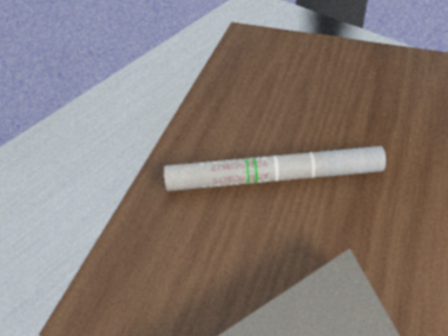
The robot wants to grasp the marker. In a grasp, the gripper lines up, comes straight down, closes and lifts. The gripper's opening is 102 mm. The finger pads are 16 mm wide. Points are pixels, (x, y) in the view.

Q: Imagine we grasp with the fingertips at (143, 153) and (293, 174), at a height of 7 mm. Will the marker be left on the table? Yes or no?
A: Yes
